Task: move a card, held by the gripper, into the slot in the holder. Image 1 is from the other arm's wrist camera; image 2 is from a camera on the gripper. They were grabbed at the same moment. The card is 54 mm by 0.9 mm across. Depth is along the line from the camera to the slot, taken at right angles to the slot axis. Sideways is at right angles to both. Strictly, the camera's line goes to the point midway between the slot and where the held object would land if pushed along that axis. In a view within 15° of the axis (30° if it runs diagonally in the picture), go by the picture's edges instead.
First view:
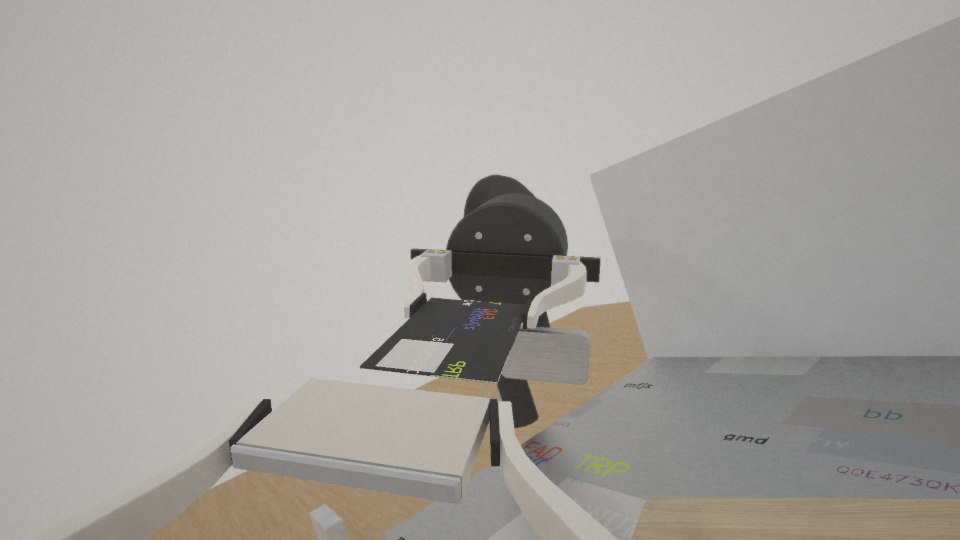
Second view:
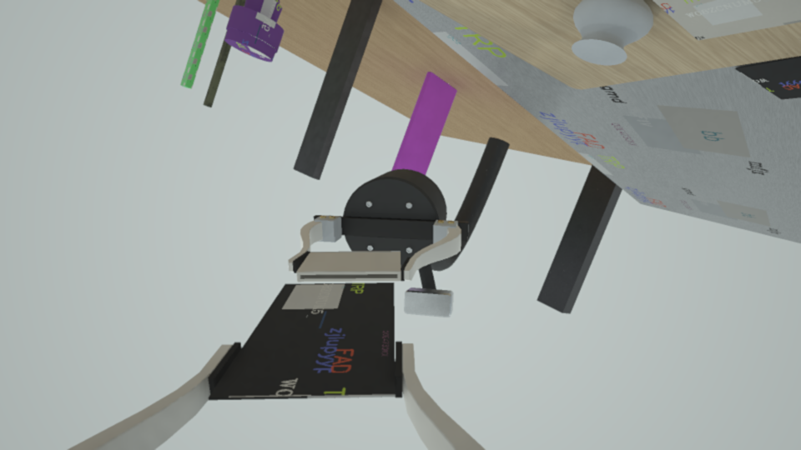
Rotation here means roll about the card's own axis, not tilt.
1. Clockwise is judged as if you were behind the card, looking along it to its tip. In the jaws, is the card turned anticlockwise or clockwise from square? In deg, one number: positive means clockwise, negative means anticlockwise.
0
